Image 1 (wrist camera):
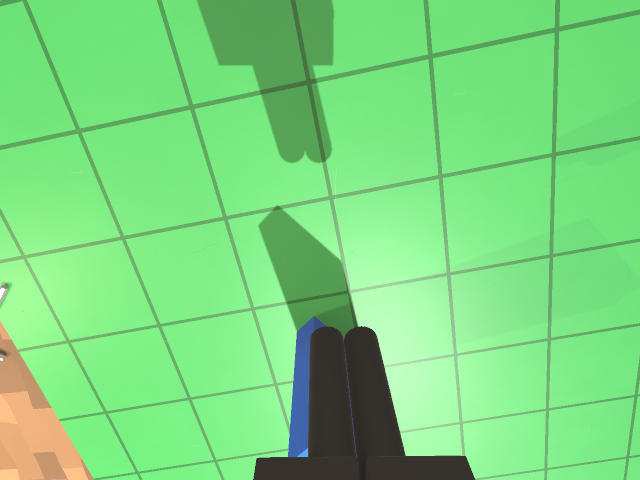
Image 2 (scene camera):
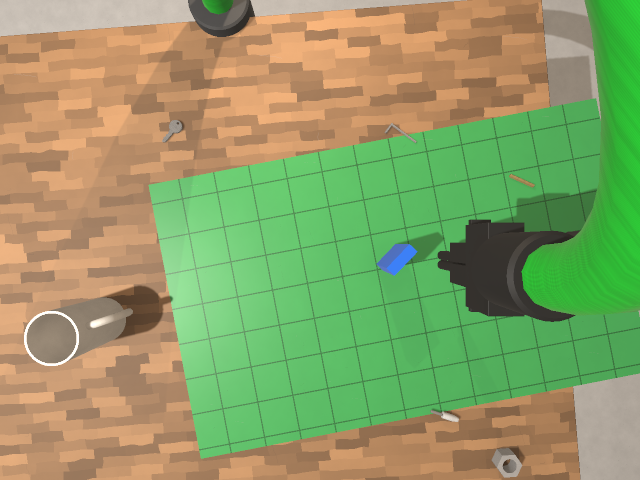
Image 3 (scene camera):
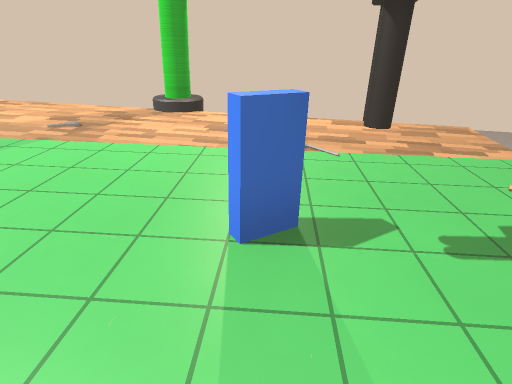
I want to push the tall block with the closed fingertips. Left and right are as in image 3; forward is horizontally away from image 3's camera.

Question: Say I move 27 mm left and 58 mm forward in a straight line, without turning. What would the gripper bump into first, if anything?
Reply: Nothing
